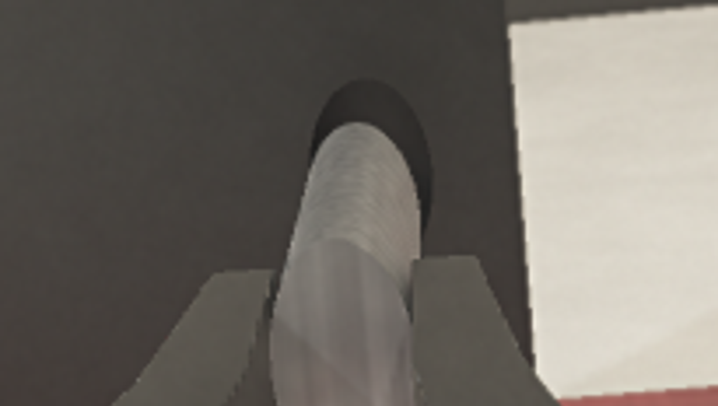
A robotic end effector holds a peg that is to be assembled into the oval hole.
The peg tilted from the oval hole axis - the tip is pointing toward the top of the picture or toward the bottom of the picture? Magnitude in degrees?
0 deg
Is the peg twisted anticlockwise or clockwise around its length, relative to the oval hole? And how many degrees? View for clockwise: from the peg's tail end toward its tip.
0 deg
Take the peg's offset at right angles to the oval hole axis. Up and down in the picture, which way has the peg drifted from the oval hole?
Up
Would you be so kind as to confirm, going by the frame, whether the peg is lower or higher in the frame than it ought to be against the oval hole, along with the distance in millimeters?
Higher, 0.7 mm
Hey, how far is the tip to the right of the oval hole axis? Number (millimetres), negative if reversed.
-0.3
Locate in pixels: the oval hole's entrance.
[371, 176]
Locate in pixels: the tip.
[362, 221]
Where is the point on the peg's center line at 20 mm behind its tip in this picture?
[353, 292]
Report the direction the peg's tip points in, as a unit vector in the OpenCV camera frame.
[0.08, -0.13, 0.99]
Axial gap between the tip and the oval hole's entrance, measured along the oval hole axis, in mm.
Can't tell exactly when looking along the axis: probably 14 to 32 mm. A side view would help.
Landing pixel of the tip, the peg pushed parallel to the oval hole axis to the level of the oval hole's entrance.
[368, 169]
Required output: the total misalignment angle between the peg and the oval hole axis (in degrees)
0 deg
